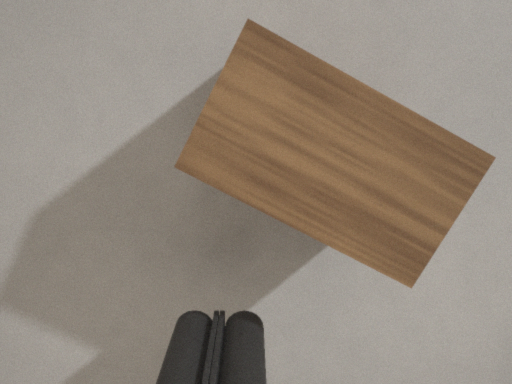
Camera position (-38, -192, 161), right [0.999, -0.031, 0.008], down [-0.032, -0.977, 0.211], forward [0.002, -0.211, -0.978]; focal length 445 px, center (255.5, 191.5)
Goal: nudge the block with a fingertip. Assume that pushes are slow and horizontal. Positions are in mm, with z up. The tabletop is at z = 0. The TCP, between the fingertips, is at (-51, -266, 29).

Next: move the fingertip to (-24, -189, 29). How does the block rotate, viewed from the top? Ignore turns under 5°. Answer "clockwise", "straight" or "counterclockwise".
clockwise

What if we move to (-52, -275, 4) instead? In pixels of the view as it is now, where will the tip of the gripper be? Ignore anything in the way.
(223, 317)
